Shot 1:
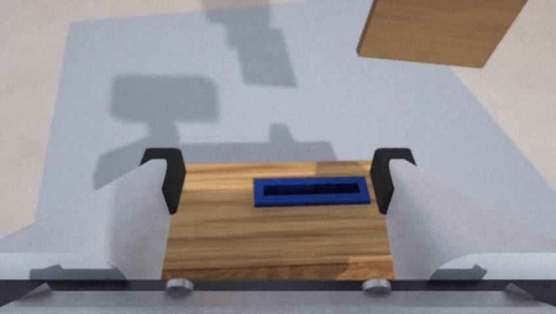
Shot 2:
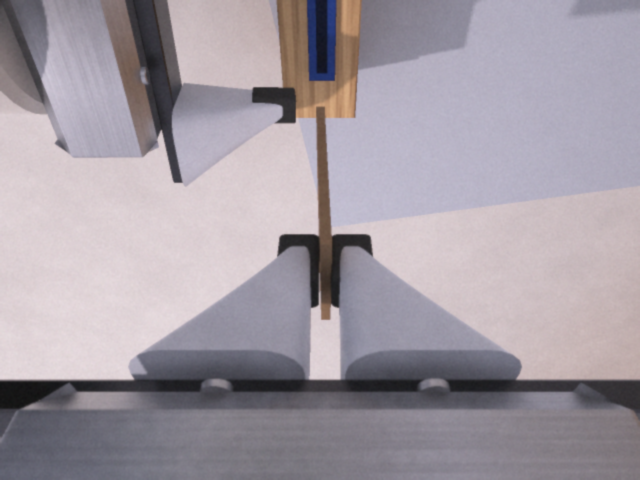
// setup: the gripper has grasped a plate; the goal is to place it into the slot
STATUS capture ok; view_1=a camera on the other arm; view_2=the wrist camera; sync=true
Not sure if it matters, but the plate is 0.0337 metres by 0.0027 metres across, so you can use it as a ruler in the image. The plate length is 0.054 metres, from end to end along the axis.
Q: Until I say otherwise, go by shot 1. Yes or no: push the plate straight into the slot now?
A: No. Tilt the plate's rear end 4.9° to the left and 4.6° toward the viewer, pivoting on its tip. Move the plate 19.4 mm to the left and 8.7 mm toward the viewer. Then guide it straight in.

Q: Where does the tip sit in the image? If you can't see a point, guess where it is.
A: (420, 60)

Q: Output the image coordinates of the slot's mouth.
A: (311, 189)

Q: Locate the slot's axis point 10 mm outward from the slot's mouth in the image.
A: (315, 173)

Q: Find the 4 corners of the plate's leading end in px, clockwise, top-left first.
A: (355, 50), (477, 63), (482, 69), (357, 56)

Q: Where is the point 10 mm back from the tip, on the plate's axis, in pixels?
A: (438, 23)

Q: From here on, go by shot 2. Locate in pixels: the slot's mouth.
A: (321, 28)

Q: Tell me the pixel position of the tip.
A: (320, 151)

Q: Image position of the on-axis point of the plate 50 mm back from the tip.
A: (325, 272)

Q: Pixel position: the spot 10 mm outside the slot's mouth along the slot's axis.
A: (321, 36)

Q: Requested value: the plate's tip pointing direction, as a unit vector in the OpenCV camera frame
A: [-0.03, -0.77, 0.64]

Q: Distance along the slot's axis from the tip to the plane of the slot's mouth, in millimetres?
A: 57.2 mm

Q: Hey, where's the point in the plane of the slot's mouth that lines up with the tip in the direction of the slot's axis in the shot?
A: (322, 81)

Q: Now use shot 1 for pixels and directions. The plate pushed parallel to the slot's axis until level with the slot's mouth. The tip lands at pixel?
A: (368, 186)
